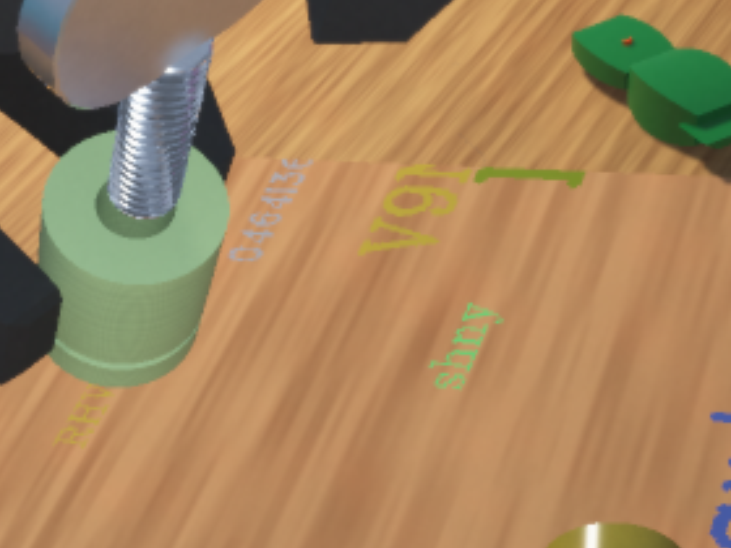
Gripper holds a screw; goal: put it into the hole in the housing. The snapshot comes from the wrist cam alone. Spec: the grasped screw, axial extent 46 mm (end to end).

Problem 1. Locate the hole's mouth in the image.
[135, 205]
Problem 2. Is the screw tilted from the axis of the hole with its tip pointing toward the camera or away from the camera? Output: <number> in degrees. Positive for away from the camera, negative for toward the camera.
0.0
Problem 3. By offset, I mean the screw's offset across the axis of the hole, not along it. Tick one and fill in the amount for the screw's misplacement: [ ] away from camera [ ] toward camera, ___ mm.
Toward camera, 2.6 mm
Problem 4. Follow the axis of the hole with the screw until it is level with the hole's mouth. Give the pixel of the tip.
[137, 225]
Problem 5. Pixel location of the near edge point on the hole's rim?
[129, 238]
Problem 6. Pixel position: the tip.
[143, 190]
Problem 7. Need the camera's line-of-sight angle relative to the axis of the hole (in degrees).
36.7 deg
